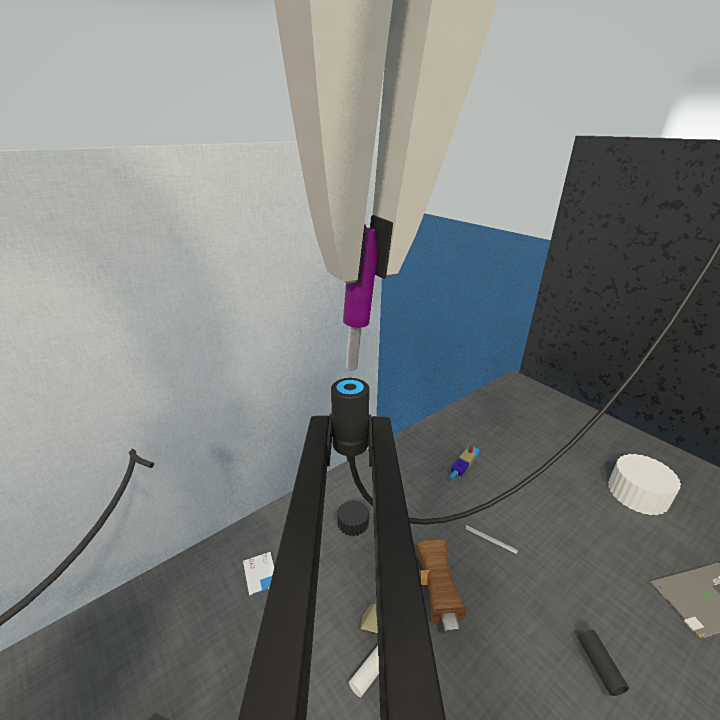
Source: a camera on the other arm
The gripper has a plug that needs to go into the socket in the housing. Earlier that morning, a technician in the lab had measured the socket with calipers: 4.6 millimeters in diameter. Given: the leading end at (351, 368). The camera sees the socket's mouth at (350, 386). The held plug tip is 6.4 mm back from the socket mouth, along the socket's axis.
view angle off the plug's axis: 58.1°
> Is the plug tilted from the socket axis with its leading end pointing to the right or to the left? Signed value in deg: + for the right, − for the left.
-5.2
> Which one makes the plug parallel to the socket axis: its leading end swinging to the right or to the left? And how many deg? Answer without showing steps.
right, 5.2°
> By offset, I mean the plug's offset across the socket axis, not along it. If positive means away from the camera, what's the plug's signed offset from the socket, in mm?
+1.5 mm
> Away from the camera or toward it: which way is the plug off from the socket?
away
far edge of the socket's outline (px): (350, 383)
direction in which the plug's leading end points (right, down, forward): [-0.09, 0.86, 0.51]
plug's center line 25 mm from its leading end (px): (358, 301)
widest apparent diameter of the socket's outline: 13 px
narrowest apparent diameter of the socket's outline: 7 px
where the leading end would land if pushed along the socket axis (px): (351, 384)
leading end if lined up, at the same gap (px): (349, 370)
